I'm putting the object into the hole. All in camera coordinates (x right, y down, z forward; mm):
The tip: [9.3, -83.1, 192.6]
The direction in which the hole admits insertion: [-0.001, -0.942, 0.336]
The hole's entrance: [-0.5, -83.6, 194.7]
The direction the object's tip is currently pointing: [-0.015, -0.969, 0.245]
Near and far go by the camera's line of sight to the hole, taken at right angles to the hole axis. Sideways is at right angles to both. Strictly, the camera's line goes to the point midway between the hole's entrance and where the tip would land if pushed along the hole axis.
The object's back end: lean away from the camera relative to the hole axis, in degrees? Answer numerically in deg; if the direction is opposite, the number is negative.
5
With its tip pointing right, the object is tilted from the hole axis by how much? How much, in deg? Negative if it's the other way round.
-1
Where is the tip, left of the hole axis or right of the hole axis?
Right
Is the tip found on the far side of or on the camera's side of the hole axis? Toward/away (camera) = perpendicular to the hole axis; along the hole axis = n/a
Camera's side
